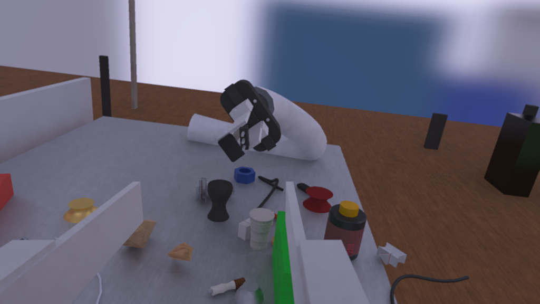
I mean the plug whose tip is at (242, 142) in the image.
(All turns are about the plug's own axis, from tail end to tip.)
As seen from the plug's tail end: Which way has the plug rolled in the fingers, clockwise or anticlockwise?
anticlockwise
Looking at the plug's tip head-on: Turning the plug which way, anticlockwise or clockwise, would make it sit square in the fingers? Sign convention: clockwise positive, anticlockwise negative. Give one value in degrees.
-32
